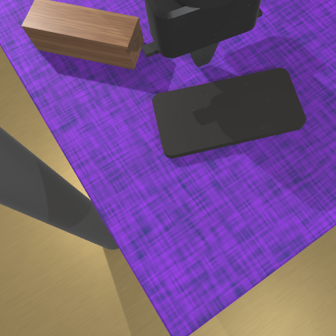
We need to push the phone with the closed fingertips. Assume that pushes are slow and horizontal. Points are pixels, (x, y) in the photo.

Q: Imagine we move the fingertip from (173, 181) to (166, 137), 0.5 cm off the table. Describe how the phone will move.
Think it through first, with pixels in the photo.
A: In the photo, it goes mostly up.
The center of mass is at (227, 111).
The push's line passes left of the center of mass.
Pushing up, left of the center of mass, turns it clockwise.
Answer: It slides, and turns clockwise by about 15° (seen from above).
